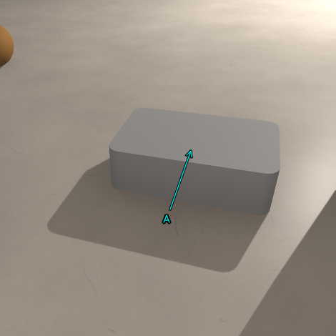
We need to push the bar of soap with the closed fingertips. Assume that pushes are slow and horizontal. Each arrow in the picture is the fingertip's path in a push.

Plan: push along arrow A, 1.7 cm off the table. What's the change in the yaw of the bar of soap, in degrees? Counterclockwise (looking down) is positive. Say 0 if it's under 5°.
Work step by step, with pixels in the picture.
The push goes from (170, 209) to (190, 151).
In the picture, it goes mostly up.
The center of mass is at (194, 154). Projected to the push's height, it's at (195, 144).
The push's line passes through the center of mass.
Pushing up, through the center of mass, slides it with almost no turn.
Answer: 0
